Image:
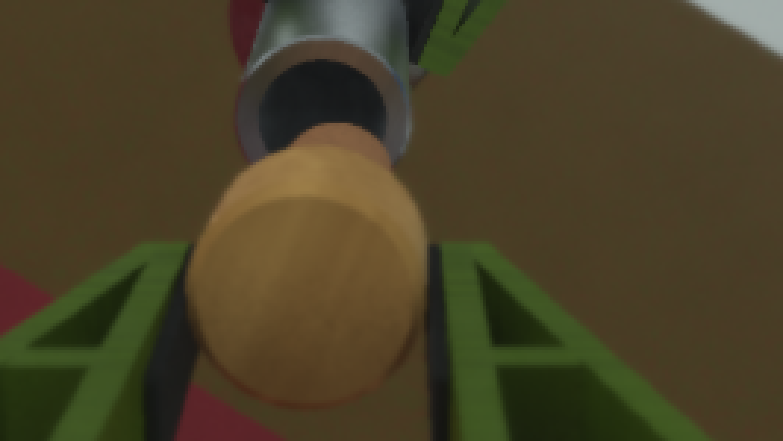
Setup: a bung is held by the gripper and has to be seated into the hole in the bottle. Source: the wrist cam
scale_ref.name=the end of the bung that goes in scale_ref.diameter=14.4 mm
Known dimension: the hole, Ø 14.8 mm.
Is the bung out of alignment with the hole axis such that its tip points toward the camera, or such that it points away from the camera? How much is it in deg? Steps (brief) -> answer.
If it were straight, the bung would be seen about 22° from end-on
It's seen about 16° from end-on
Its back end leans 22 - 16 = 6° toward the camera, so its tip points away from the camera
Final answer: Away, 6 deg

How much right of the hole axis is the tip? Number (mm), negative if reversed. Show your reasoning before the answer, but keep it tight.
Tip at (337, 177), hole at (322, 120)
Gap along the axis ≈ 9.4 mm
Pushed straight in, it lands at (340, 147)
Its miss has a component of 20.5 px right
Scale that way ≈ 8.7 px/mm
Offset = 20.5 / 8.7 = 2.4 mm
Final answer: 2.4

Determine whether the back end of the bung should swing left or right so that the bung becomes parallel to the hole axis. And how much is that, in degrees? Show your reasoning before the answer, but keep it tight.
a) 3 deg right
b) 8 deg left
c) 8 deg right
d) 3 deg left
Tip at (337, 177)
30 mm back along its center line: (312, 270)
If it were straight, that would be at (325, 303)
The difference has a component of 16.0 px left
At about 11.25 px/mm, that's 16.0 / 11.25 = 1.4 mm
Its back end leans asin(1.4 / 30) = 3° that way, so its tip points right
Final answer: a

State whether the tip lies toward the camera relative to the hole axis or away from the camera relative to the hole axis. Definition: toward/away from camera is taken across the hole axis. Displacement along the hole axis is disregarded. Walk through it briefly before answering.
Tip at (337, 177), hole at (322, 120)
Gap along the axis ≈ 9.4 mm
Pushed straight in, it lands at (340, 147)
Its miss has a component of 24.7 px away from the camera
Scale that way ≈ 8.18 px/mm
Offset = 24.7 / 8.18 = 3.0 mm
Final answer: Away

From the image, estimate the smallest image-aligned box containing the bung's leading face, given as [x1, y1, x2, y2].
[280, 123, 393, 231]

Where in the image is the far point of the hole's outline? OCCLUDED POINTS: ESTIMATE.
(315, 180)

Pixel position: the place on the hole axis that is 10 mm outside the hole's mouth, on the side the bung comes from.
(318, 151)

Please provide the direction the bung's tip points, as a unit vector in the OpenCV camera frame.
[0.01, -0.16, 0.99]

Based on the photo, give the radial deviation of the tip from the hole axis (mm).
3.8 mm
